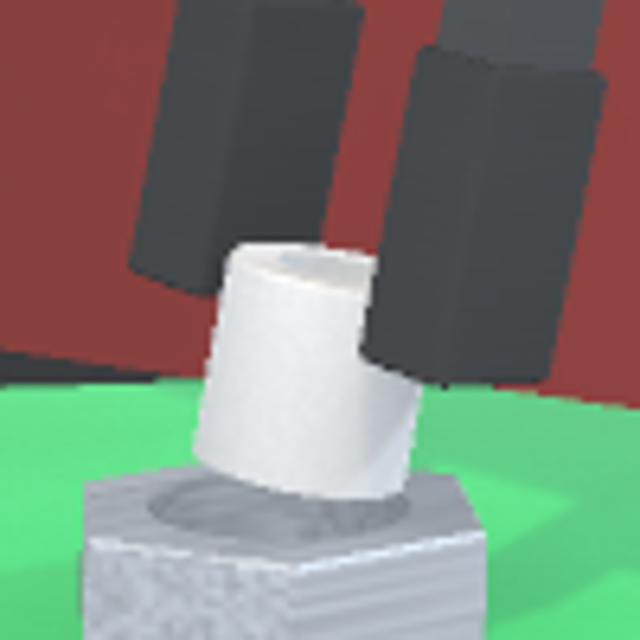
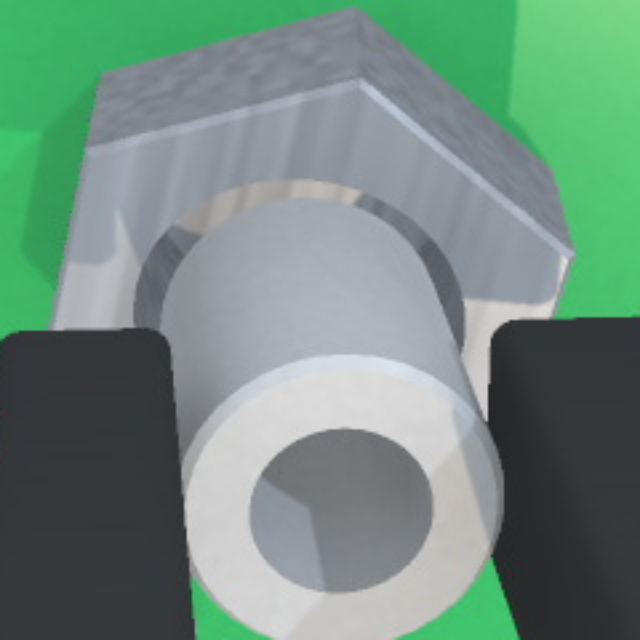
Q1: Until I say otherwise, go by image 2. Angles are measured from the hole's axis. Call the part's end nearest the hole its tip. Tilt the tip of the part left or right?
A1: Right
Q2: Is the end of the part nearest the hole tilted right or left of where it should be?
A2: left
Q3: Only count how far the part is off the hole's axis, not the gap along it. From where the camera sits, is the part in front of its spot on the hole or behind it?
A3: in front
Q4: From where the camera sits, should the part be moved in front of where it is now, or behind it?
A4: behind
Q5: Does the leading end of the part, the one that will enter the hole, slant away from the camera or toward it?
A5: away
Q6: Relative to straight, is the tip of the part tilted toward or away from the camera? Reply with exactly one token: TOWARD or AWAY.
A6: AWAY
